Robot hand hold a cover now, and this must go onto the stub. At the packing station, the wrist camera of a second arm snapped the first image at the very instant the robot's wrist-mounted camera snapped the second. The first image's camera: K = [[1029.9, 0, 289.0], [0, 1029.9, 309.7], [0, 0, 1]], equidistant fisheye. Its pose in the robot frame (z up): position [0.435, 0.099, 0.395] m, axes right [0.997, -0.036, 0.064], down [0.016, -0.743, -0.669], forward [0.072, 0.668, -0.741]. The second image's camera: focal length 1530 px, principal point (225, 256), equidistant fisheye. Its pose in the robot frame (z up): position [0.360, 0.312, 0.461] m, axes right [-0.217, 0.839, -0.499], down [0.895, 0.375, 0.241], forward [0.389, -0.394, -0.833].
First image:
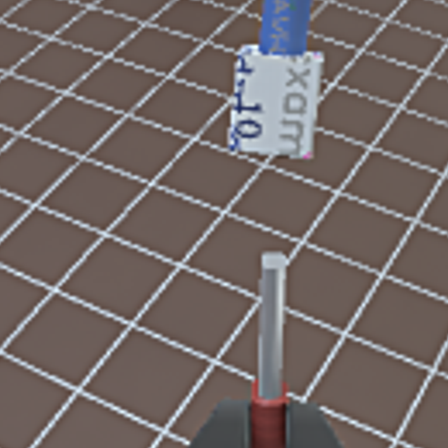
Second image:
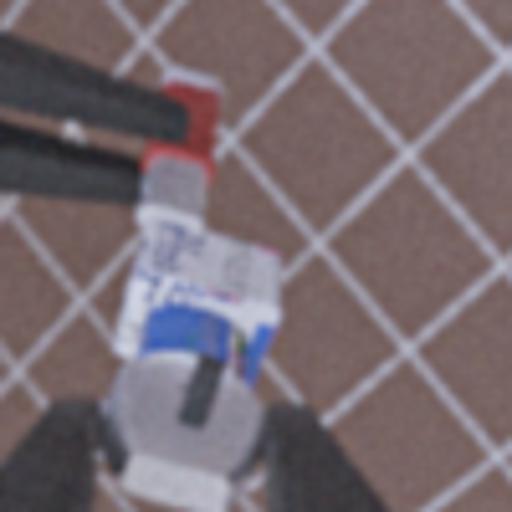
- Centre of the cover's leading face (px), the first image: (271, 145)
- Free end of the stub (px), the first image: (273, 260)
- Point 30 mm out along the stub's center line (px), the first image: (280, 72)
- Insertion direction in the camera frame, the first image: [-0.04, 0.95, 0.32]
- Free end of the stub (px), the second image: (169, 222)
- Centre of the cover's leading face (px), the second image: (203, 275)
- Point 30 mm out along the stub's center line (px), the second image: (155, 309)
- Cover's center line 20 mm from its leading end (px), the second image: (193, 350)
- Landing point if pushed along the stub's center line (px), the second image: (208, 226)
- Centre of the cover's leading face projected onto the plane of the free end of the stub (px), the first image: (267, 250)
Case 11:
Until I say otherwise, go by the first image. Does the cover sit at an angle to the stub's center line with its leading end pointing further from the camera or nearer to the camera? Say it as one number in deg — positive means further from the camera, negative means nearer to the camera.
0
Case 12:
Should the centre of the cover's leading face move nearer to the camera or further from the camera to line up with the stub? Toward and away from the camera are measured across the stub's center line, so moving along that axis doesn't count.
Nearer
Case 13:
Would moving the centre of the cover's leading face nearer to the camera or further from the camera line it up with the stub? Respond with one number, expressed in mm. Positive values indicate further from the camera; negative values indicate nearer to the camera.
-5.6
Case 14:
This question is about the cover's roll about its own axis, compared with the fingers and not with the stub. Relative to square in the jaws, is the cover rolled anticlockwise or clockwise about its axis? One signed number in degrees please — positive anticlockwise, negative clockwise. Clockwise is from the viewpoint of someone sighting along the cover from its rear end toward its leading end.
-15
